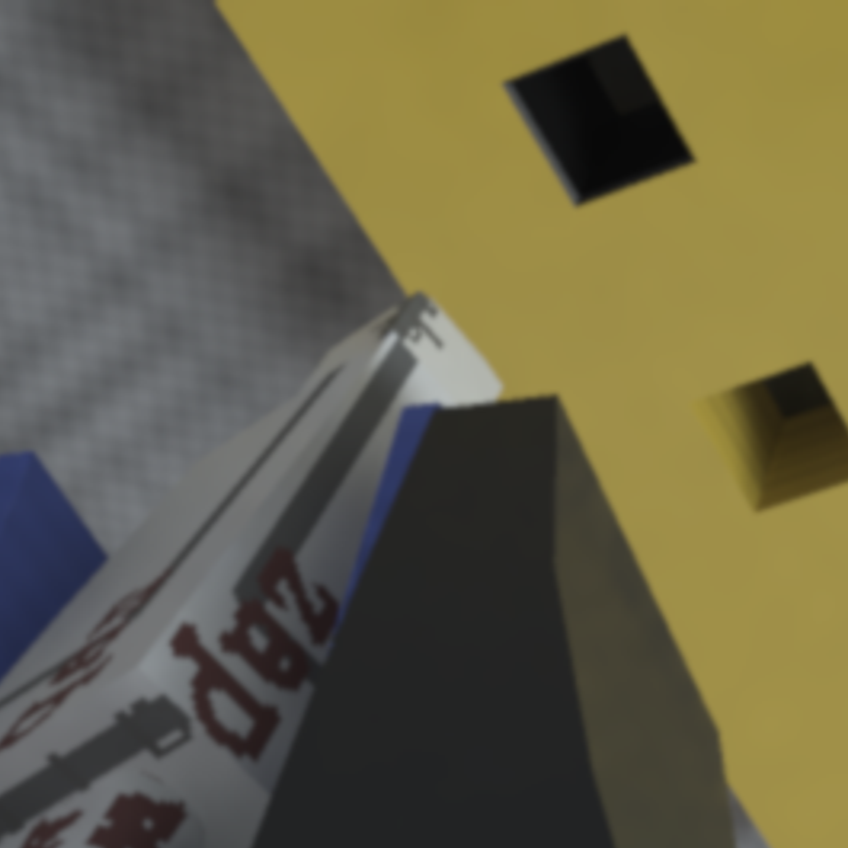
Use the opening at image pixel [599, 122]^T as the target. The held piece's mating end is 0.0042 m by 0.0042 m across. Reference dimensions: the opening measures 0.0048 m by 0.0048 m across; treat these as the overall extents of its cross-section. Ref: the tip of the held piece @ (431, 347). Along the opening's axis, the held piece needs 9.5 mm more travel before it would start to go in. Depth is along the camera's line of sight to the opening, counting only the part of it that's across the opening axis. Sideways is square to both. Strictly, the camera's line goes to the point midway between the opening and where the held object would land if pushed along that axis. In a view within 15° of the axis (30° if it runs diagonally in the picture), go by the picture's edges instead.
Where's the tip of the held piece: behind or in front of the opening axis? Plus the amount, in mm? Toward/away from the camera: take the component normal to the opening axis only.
6 mm behind
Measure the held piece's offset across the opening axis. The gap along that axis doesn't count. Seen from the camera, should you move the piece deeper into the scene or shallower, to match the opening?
Shallower
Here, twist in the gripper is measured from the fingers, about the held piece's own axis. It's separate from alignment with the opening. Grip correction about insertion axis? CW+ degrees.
+24°
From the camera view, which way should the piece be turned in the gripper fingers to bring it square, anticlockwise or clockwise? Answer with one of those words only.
clockwise
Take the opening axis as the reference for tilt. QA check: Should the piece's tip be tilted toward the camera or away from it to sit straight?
The tip should be tilted 2° toward the camera.
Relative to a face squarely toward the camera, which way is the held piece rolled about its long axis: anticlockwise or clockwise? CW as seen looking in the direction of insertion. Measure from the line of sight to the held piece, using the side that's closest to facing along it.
Clockwise
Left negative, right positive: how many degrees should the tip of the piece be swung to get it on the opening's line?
-3°
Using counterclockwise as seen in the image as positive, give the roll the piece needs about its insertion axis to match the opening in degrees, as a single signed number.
-11
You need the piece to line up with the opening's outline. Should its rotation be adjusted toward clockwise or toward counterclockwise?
It should be adjusted toward clockwise.
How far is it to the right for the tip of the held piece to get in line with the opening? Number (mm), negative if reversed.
+2
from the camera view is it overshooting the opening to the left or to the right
to the left
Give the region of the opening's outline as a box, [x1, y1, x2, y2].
[509, 41, 689, 200]
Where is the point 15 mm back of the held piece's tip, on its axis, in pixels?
(282, 568)
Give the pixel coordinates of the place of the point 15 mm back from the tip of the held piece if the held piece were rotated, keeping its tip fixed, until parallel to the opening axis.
(297, 593)
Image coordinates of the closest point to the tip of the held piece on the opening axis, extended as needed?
(537, 245)
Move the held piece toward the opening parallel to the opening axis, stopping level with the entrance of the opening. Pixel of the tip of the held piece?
(499, 221)
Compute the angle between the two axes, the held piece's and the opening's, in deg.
4
